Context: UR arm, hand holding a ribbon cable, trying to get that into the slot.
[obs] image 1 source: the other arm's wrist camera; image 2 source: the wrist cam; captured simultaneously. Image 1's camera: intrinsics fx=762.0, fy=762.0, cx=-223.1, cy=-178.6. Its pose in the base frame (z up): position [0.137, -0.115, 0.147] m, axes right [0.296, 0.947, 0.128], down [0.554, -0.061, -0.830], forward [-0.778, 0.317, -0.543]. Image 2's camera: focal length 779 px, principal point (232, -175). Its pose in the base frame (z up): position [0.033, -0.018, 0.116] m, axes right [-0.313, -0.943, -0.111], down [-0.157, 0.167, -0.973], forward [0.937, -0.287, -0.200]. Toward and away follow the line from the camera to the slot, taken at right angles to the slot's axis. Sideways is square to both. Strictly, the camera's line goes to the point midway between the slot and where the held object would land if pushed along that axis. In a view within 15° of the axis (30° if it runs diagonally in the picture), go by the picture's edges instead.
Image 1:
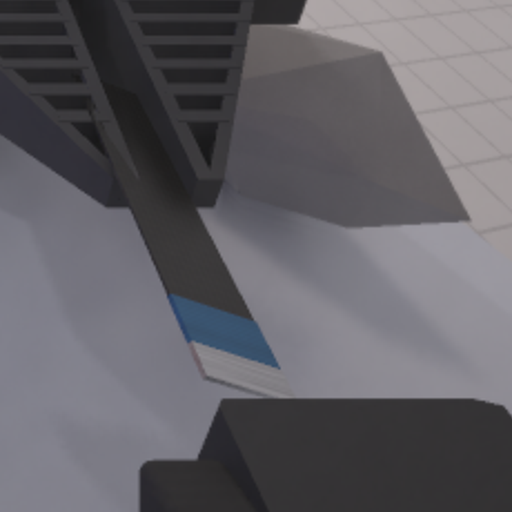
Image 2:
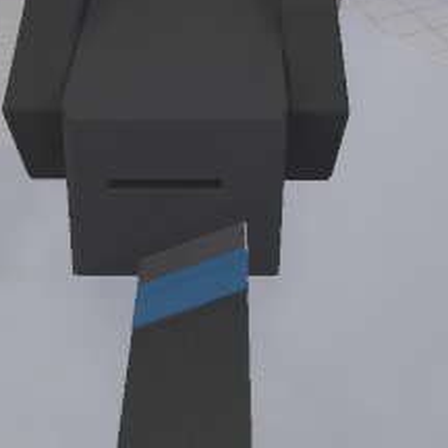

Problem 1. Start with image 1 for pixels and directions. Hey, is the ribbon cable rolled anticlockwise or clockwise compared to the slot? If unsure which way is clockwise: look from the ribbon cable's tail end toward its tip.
Anticlockwise
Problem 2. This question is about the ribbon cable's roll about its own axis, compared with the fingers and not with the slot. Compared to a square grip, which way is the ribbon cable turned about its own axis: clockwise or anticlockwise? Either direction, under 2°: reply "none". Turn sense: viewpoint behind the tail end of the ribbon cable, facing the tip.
Anticlockwise
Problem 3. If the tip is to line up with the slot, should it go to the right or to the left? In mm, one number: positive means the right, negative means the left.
4.5
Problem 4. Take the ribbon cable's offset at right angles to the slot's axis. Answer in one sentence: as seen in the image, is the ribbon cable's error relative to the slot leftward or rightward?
Its error is leftward.
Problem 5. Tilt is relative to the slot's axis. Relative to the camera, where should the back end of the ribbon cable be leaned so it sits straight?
Away from the camera
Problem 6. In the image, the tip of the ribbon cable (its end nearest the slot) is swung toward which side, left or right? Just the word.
left
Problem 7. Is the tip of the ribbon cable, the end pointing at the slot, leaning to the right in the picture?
No
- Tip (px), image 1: (251, 392)
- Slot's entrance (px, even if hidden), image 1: (329, 455)
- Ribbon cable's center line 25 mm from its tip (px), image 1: (164, 209)
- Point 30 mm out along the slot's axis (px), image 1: (198, 222)
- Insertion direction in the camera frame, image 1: [0.00, 0.42, -0.91]
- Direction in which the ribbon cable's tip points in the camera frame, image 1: [-0.01, 0.47, -0.88]
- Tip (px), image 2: (193, 243)
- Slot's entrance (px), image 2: (165, 185)
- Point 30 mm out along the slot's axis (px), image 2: (145, 415)
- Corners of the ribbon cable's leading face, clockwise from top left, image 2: (140, 259), (244, 221), (246, 226), (143, 264)
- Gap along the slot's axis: 7.7 mm
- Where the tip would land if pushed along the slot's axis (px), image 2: (195, 196)
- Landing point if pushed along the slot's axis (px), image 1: (289, 464)
